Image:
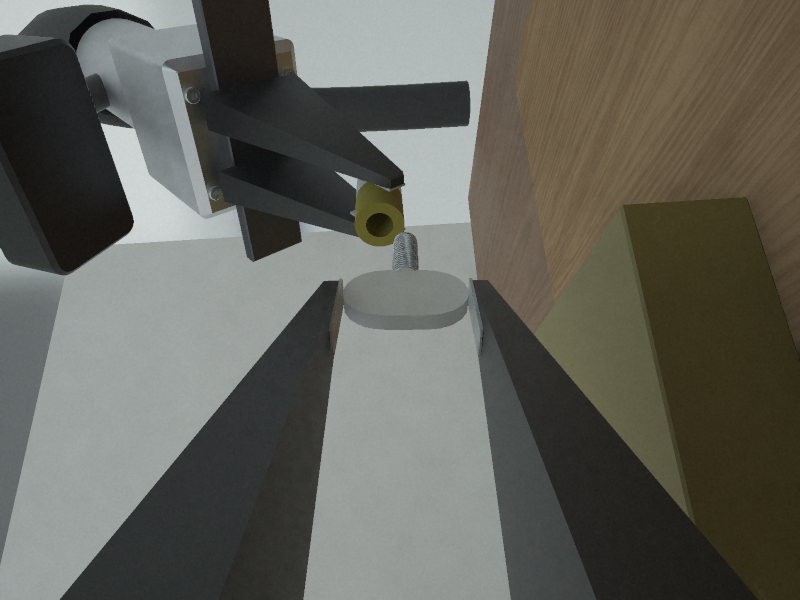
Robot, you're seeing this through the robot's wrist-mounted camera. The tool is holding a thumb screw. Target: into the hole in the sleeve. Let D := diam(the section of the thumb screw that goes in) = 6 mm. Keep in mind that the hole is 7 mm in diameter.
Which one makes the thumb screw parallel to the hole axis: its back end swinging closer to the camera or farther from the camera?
farther
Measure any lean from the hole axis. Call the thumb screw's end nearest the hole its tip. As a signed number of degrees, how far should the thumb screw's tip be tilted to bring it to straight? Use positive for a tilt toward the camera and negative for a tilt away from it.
+6°
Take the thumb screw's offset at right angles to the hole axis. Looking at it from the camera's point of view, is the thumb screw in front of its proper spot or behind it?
behind
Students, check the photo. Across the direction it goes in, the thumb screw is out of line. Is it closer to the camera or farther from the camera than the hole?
Farther
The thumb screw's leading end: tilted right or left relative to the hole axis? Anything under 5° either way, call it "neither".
neither
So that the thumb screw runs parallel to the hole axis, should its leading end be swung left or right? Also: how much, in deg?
left, 3°
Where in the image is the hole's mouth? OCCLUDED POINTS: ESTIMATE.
(379, 225)
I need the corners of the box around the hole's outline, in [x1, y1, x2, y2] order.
[366, 213, 393, 237]
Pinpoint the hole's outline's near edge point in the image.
(378, 213)
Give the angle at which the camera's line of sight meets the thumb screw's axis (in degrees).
26°
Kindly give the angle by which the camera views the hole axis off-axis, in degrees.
29°
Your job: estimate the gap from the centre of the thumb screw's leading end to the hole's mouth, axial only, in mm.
7.6 mm
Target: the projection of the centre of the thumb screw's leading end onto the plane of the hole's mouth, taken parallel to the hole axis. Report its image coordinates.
(404, 226)
